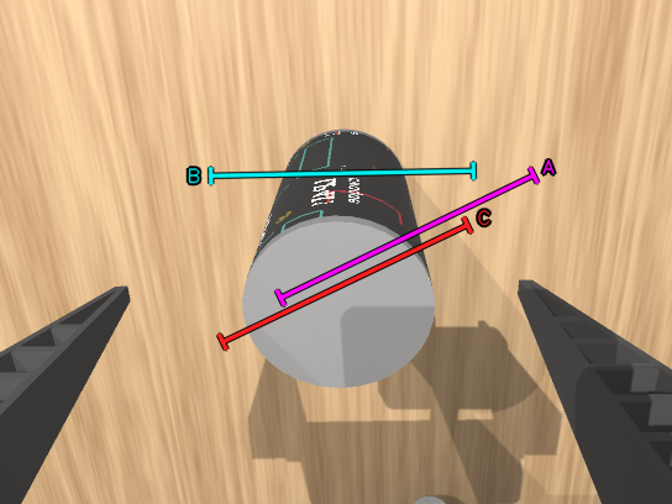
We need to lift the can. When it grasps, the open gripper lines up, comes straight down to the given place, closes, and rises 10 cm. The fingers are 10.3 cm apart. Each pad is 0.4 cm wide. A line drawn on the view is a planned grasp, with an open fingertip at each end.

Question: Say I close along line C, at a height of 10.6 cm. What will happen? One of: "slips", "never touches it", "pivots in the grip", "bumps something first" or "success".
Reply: success
